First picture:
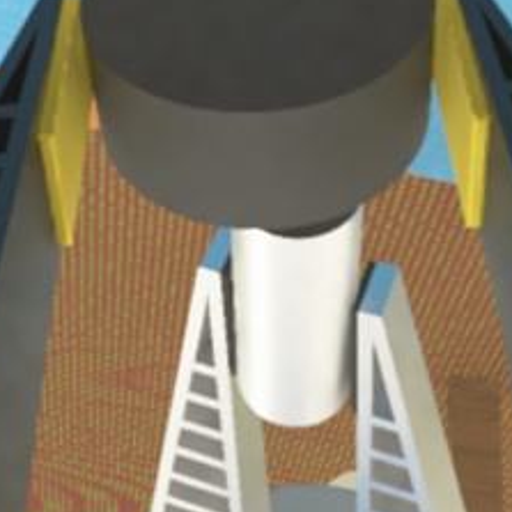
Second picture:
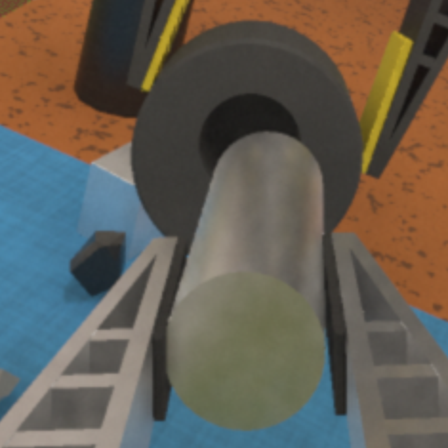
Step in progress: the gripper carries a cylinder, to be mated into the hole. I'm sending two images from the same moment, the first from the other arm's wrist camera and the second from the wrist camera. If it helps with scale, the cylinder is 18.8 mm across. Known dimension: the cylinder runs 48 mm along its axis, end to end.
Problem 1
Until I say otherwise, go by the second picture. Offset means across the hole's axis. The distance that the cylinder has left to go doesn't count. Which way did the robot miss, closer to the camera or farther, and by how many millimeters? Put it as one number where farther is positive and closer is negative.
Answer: +2.4 mm
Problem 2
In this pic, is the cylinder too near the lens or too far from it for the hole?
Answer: Too far
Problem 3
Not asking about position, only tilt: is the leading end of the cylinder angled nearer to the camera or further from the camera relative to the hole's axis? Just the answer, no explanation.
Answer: Nearer
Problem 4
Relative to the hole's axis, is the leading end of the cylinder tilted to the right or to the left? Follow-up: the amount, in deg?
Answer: Right, 3 deg
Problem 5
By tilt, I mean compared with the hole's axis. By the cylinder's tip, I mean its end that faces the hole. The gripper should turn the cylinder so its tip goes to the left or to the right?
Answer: So the tip goes to the left.
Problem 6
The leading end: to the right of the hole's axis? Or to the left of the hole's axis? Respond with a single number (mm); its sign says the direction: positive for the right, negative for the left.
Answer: 3.6
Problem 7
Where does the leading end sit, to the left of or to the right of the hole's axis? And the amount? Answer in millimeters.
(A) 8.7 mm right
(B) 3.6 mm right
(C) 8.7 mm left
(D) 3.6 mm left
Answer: B
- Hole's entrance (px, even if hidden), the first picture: (262, 118)
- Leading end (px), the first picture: (296, 184)
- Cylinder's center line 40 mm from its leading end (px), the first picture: (295, 346)
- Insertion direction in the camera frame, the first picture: [-0.06, -0.79, -0.61]
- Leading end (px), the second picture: (267, 186)
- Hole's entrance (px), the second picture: (250, 144)
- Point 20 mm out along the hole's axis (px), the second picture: (246, 183)
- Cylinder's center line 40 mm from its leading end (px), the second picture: (249, 314)
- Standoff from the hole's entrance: 14.4 mm
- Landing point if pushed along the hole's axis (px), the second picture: (268, 158)
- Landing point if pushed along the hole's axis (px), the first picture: (293, 110)
